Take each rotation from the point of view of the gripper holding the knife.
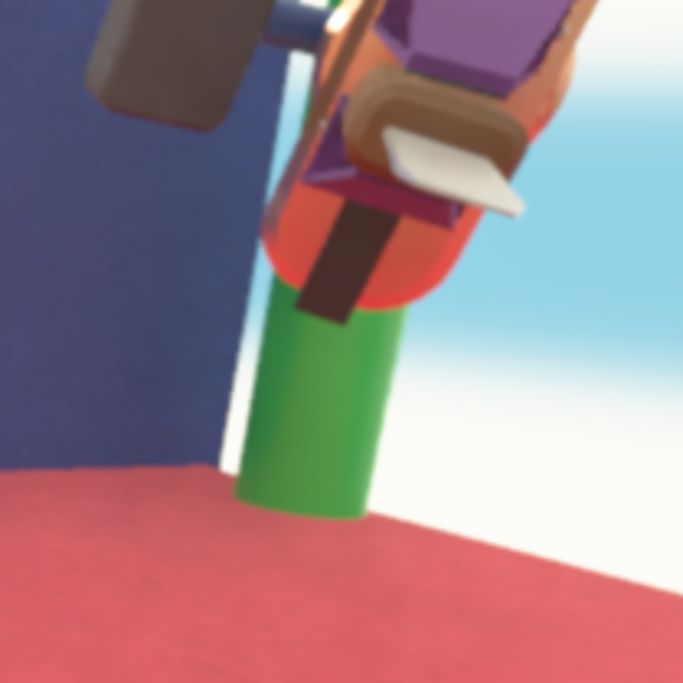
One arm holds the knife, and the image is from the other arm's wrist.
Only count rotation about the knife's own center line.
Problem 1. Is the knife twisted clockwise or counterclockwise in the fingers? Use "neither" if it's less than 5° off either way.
neither
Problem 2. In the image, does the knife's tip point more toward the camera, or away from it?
Toward
